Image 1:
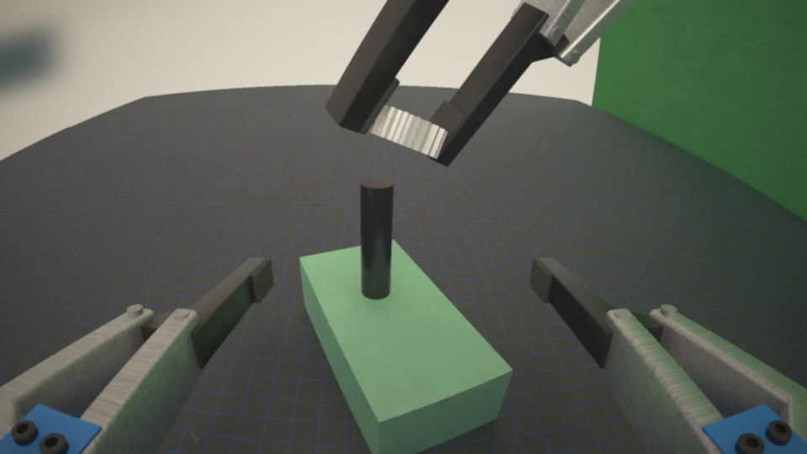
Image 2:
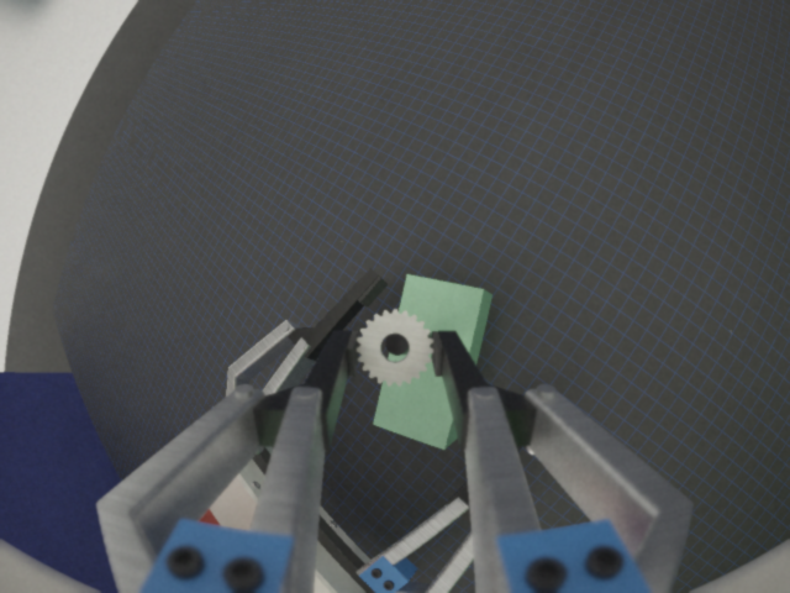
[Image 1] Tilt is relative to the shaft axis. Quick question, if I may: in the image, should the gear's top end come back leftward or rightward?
It should come back 20° leftward.
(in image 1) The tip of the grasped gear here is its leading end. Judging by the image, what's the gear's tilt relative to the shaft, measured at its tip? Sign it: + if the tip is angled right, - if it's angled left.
-20°
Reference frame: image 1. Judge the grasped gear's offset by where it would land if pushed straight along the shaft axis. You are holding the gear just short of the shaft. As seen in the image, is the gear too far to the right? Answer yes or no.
Yes
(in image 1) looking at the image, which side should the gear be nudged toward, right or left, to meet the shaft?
left
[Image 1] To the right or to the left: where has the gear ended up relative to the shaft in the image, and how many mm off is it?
To the right, 4.4 mm
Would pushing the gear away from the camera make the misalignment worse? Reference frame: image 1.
Yes
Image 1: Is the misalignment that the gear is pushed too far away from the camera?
Yes
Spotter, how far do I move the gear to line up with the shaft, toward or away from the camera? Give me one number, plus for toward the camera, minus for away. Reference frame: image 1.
+1.7 mm
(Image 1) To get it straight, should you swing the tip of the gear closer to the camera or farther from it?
farther
